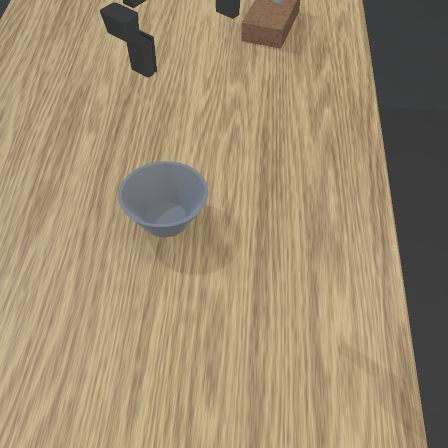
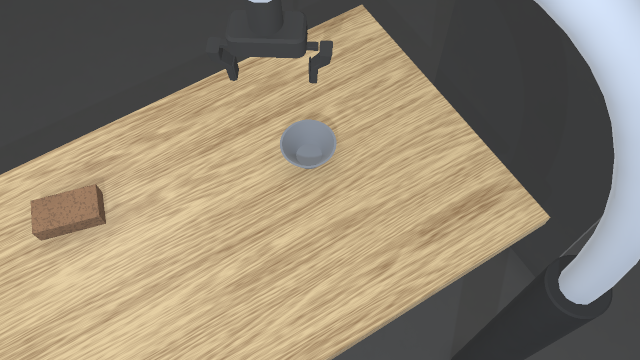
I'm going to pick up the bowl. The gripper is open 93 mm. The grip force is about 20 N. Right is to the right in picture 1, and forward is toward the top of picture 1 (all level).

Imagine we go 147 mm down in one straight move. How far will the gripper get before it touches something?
All the way
